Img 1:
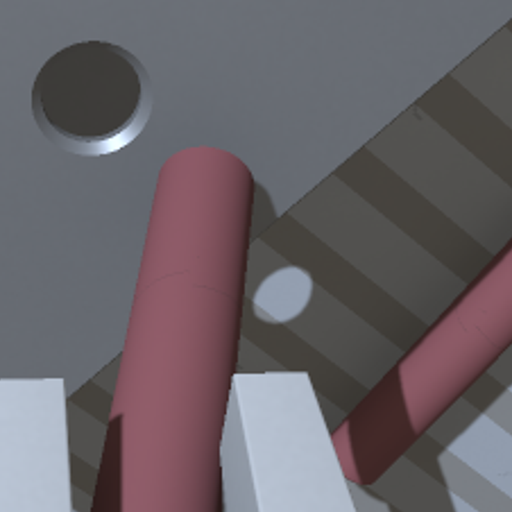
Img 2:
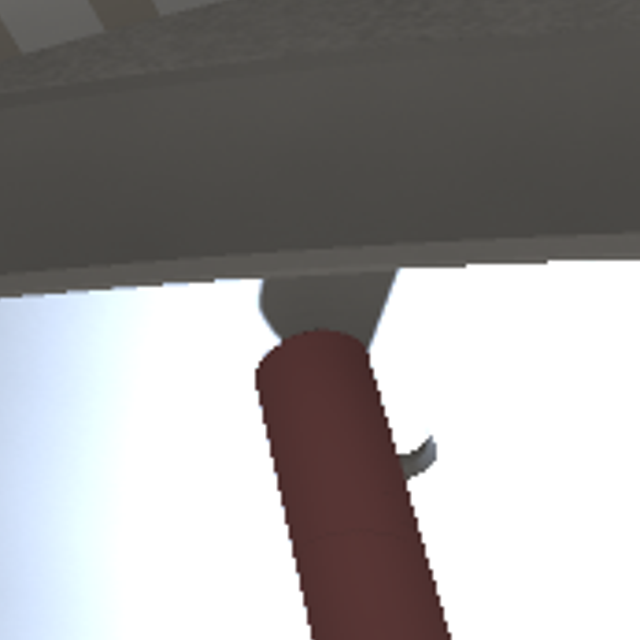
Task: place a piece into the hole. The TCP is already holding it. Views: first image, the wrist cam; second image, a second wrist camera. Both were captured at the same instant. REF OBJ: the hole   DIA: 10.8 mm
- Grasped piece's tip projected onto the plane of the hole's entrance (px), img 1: (204,175)
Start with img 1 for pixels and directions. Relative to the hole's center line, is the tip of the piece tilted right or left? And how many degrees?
16.6° right
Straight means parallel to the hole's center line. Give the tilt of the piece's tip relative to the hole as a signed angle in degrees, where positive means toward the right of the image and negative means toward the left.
+16.6°
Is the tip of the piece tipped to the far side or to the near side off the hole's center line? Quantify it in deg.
9.4° to the near side
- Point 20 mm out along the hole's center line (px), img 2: (348,631)
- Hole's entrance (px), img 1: (92,99)
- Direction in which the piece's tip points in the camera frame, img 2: [-0.18, -0.80, 0.58]
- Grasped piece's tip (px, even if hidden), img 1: (206,181)
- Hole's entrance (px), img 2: (372,446)
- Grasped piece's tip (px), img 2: (310,365)
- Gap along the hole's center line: 1.6 mm
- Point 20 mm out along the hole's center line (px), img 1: (107,178)
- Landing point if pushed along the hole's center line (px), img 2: (313,350)
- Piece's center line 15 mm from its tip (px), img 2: (345,501)
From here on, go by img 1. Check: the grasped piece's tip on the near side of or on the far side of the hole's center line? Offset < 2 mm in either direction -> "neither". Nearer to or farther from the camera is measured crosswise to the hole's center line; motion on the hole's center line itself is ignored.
Far side
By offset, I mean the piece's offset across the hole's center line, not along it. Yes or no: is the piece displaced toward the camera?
No
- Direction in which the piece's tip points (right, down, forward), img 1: [0.21, -0.62, 0.75]
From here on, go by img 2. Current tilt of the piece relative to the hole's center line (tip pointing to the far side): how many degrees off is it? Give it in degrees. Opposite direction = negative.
+5.9
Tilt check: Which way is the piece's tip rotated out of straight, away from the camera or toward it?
The tip is rotated 5.9° away from the camera.
